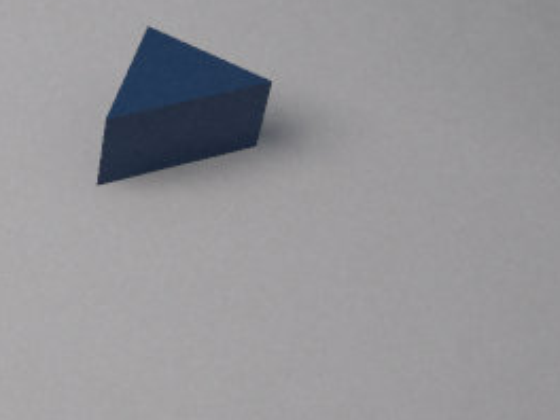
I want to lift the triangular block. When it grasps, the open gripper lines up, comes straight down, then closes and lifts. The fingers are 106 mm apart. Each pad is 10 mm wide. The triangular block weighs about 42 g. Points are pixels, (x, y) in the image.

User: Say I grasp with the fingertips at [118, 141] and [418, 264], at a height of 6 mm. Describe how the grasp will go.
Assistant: A finger hits the triangular block on the way in.
